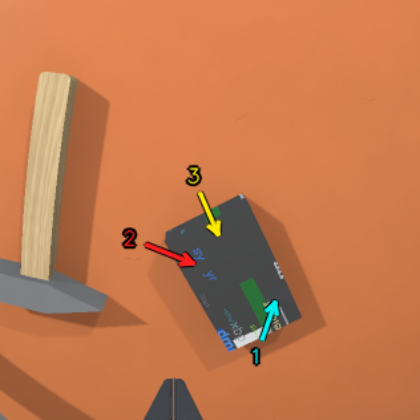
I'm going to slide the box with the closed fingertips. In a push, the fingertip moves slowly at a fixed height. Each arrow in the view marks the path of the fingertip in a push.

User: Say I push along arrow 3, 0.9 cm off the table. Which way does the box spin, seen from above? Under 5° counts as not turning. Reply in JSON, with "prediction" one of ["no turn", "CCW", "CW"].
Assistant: {"prediction": "no turn"}
